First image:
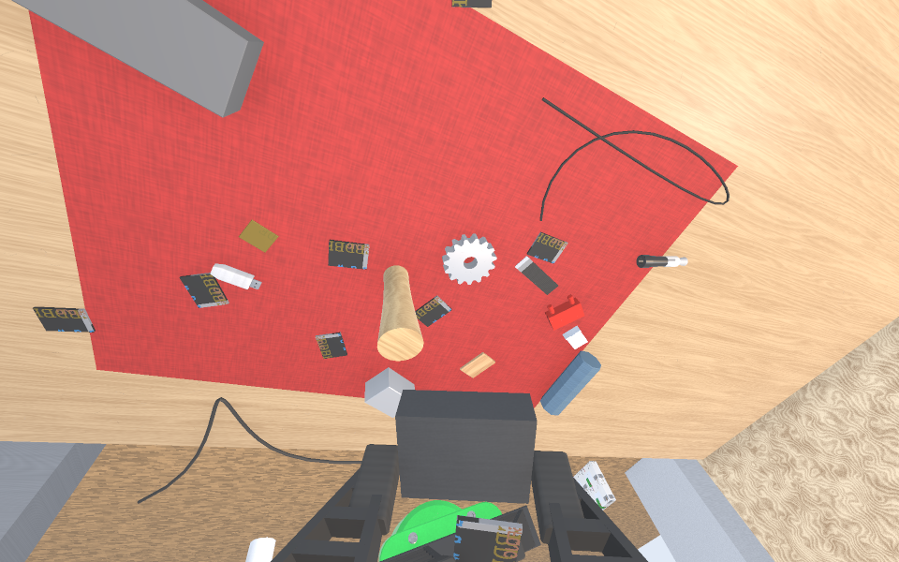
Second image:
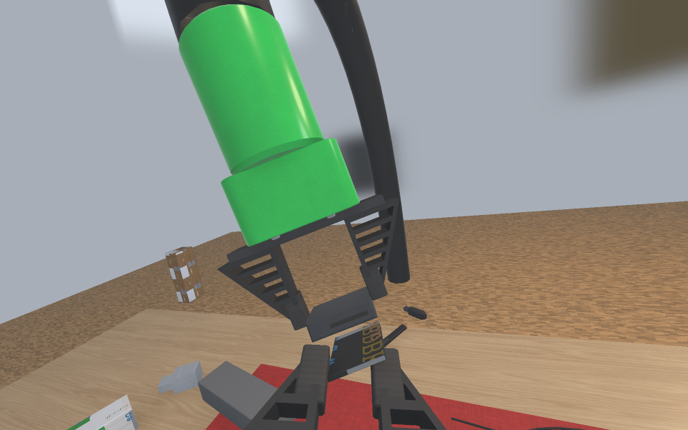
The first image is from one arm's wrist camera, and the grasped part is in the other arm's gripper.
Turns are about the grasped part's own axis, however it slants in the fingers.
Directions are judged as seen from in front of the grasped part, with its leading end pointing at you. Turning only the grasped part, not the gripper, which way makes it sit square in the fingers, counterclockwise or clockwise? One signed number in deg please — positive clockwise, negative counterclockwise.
-25
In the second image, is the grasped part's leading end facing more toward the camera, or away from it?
Away
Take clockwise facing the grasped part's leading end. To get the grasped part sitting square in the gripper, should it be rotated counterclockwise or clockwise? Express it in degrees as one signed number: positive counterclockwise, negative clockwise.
25
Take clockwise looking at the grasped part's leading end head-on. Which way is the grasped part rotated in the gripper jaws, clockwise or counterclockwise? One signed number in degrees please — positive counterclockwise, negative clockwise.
-25
